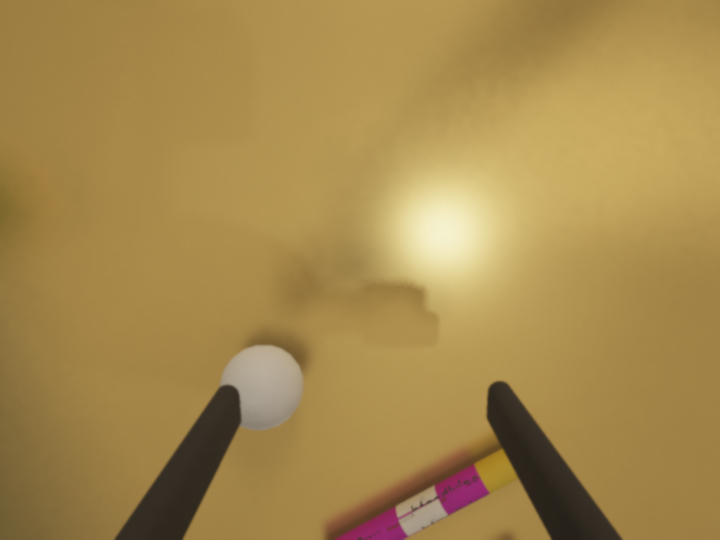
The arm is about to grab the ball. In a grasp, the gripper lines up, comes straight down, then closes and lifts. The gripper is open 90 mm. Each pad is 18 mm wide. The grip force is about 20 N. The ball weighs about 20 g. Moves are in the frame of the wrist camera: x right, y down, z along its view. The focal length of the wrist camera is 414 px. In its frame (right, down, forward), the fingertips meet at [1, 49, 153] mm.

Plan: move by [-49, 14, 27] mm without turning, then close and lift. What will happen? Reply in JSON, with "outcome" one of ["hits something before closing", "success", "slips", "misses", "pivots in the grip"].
{"outcome": "misses"}

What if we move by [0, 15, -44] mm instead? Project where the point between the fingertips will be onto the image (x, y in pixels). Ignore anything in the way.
[365, 513]

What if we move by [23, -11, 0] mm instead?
[424, 372]

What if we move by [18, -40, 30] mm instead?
[404, 289]

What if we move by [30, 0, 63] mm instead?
[419, 363]

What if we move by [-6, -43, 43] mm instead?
[350, 281]

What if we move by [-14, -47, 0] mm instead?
[324, 274]

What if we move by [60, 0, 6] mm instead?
[520, 397]

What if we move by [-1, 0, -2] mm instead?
[360, 404]
